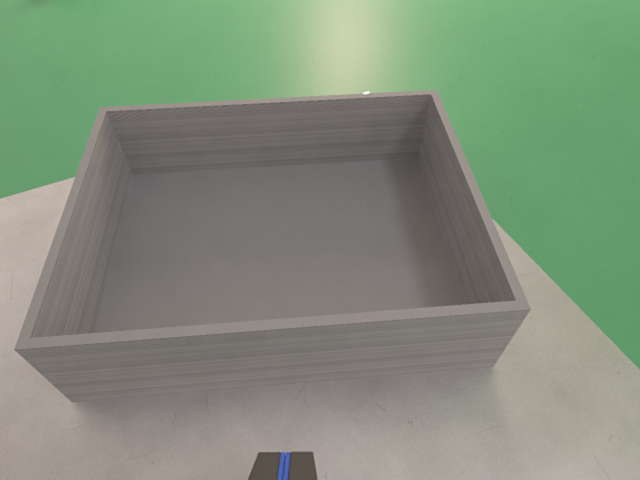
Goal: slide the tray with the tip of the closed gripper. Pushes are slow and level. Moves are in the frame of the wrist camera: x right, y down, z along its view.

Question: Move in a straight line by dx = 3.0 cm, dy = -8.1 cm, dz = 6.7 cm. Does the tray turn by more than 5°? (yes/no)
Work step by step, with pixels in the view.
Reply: The push goes from [285, 467] to [366, 206].
In the view, it goes mostly up.
The center of mass is at [279, 235]. Projected to the push's height, it's at [275, 196].
The push's line passes right of the center of mass.
Pushing up, right of the center of mass, turns it counterclockwise.
Answer: yes
